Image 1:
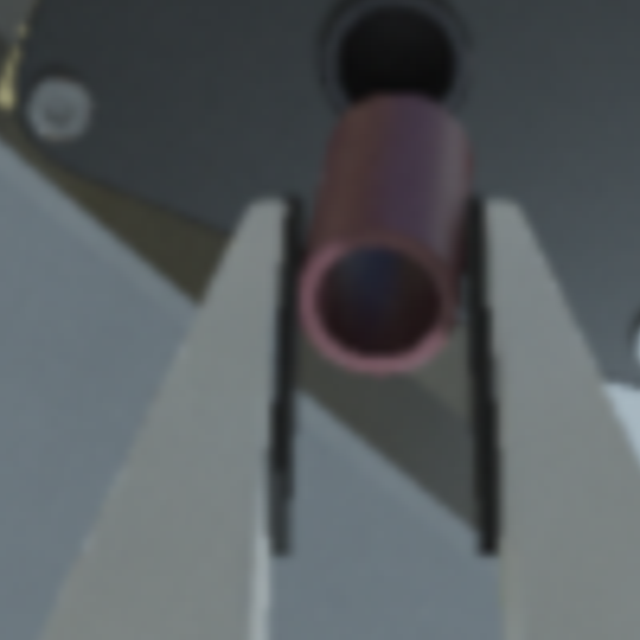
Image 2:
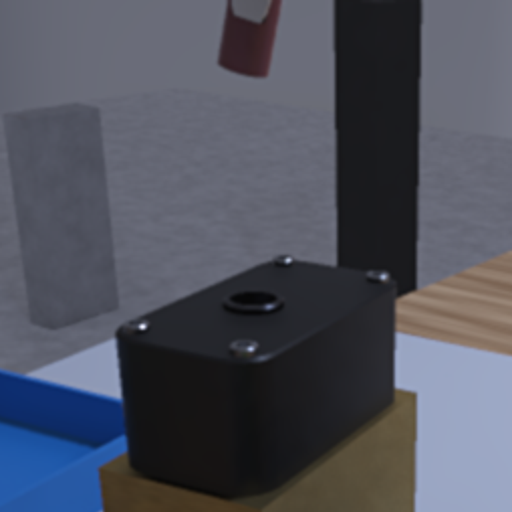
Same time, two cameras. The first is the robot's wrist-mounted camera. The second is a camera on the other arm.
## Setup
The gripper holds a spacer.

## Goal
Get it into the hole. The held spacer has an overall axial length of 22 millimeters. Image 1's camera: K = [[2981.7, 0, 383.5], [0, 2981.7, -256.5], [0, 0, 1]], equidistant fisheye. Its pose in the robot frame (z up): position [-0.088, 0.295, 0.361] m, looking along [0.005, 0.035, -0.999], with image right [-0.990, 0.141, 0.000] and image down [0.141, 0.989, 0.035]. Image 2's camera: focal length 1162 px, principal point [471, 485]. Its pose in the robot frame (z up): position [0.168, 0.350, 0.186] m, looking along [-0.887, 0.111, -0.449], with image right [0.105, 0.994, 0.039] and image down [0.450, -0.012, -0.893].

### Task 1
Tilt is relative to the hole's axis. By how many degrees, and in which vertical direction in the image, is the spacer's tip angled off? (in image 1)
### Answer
14° up

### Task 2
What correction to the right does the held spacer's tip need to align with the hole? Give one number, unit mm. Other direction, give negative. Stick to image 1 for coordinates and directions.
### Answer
0.0

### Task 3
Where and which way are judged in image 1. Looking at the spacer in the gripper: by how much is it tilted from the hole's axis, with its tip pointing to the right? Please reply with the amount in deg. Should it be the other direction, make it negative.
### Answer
4

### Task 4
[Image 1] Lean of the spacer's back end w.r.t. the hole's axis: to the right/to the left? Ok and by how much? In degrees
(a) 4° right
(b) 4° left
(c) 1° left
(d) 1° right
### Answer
b

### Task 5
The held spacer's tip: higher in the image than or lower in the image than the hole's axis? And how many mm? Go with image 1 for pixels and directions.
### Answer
0.0 mm

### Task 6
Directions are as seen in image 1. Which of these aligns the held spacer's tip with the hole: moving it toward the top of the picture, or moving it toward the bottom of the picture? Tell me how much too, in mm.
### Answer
0.0 mm

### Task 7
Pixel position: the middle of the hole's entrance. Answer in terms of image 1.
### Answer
[396, 65]

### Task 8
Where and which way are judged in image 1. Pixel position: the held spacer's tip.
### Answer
[399, 162]

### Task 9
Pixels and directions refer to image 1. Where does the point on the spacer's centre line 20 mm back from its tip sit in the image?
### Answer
[379, 288]

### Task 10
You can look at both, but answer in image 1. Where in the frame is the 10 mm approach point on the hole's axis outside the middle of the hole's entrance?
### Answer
[396, 82]

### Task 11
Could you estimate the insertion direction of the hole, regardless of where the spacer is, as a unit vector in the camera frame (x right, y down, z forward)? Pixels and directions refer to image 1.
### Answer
[0.00, -0.04, 1.00]

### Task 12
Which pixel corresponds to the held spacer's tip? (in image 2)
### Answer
[242, 68]

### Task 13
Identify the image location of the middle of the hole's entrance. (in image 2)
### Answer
[253, 298]

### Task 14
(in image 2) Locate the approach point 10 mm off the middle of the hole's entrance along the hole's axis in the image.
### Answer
[251, 253]

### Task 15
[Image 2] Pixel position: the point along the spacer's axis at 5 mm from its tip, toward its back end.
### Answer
[247, 43]

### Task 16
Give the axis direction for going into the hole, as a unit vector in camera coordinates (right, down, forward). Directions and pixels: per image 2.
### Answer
[-0.04, 0.89, 0.45]

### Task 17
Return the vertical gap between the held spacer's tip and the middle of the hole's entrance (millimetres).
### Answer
48.0 mm

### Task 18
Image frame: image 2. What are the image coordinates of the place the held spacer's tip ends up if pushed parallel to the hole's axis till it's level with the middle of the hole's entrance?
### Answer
[253, 298]

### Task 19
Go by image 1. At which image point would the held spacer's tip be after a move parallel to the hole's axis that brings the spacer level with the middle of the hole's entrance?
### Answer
[396, 65]
